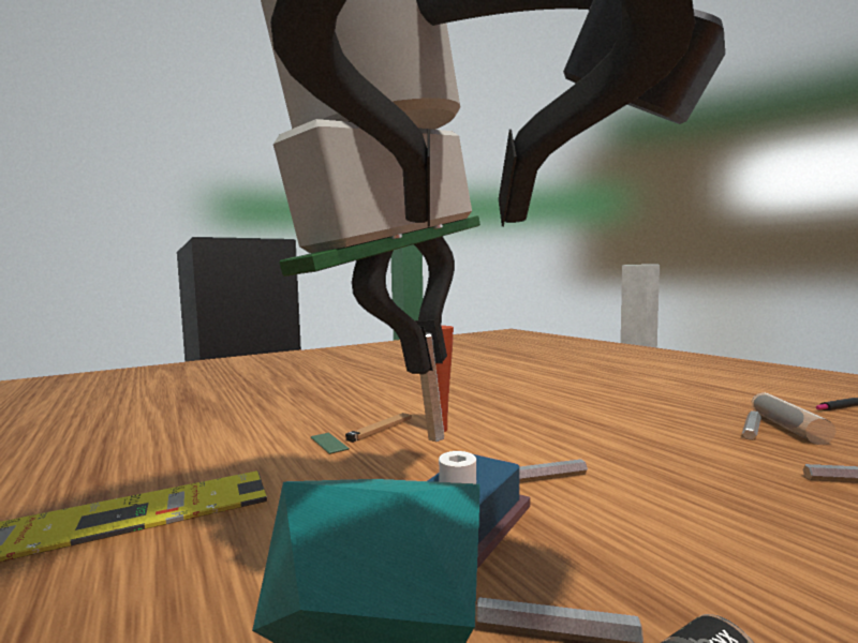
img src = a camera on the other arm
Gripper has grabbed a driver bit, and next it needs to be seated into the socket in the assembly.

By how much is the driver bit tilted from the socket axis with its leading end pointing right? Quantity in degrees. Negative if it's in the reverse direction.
6

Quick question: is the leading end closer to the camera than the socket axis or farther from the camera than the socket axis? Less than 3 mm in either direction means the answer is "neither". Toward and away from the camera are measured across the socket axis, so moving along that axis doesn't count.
Farther

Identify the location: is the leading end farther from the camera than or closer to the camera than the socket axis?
Farther

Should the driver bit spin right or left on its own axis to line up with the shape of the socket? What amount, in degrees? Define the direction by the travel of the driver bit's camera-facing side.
Can't tell exactly from this view: somewhere between 18° left and 10° right. A closer look or another angle would help.

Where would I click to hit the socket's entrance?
(457,458)

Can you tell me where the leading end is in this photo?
(436,438)

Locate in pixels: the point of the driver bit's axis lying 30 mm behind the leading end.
(429,382)

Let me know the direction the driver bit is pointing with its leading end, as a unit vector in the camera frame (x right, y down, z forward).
[0.12, 0.98, 0.18]

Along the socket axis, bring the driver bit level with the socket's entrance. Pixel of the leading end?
(436,449)
